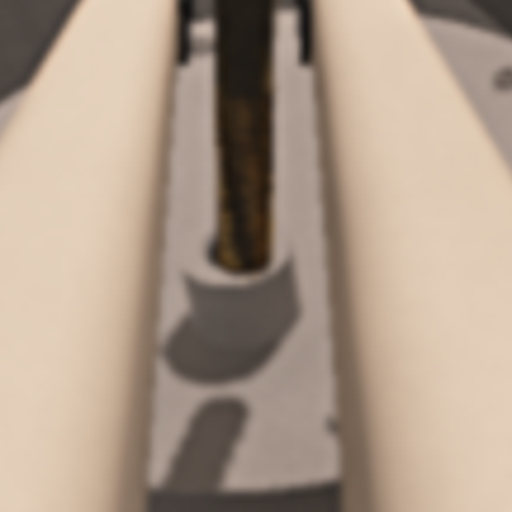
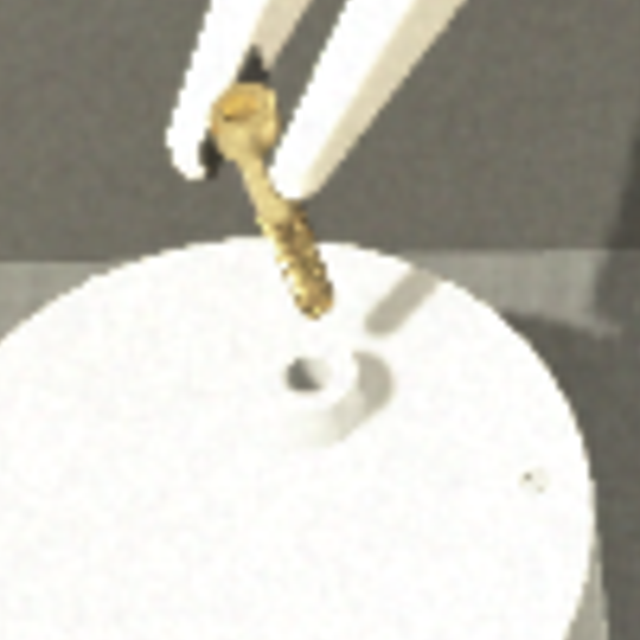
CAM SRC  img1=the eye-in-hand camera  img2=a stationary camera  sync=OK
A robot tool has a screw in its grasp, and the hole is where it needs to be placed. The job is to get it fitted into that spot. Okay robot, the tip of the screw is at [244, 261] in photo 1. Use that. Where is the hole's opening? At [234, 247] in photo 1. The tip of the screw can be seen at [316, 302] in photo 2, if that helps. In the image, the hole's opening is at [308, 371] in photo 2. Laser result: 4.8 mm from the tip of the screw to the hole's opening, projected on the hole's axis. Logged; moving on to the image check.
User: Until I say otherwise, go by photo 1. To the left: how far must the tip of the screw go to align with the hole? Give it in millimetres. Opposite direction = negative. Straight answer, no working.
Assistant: +0.7
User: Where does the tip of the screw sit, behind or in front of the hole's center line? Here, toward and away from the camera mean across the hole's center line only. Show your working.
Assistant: Photo 1: lower end at [244, 261], hole at [234, 247]
Photo 2: lower end at [316, 302], hole at [308, 371]
Let g be the gap along the axis, d the offset away from photo 1's camera, and s the offset to the right in photo 1
s ≈ 0.7 mm
In photo 1 it looks -1.6 mm out along the axis: 0.76 g + 0.65 d = -1.6
In photo 2 it looks 9.0 mm out along the axis: 0.55 g - 0.75 d + 0.37 s = 9.0
Solving: g = 4.8 mm, d = -8.1 mm
Answer: In front
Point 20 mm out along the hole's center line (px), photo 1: [207, 103]
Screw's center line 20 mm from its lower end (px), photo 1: [244, 105]
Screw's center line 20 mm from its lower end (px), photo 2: [282, 215]
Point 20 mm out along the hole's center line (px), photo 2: [292, 290]
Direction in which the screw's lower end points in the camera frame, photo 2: [0.18, 0.62, 0.77]
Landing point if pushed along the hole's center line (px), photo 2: [320, 321]
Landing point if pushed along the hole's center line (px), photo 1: [250, 293]
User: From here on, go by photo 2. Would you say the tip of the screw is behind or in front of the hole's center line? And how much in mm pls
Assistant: 7.7 mm behind
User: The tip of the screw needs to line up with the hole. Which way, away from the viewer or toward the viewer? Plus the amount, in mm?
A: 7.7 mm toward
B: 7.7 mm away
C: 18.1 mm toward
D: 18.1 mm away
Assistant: A
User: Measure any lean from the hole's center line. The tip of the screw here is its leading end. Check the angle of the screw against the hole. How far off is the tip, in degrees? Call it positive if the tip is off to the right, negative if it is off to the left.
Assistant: +7°
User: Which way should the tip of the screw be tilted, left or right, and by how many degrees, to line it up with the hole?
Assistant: Left, 7 degrees
